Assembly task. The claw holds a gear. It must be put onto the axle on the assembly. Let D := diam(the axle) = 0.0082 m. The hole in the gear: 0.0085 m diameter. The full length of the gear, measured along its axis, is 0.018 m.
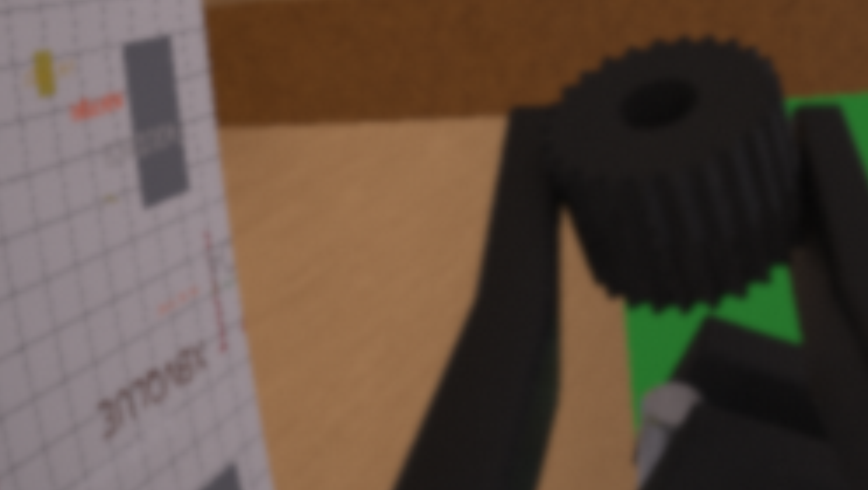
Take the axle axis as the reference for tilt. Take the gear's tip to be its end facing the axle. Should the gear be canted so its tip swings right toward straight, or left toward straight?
Left
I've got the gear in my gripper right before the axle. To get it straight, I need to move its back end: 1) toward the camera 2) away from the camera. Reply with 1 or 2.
2
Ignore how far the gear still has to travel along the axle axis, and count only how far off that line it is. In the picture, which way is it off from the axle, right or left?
right
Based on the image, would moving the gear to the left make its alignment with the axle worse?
No
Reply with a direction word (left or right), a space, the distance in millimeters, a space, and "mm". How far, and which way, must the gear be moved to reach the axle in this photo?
left 1.1 mm
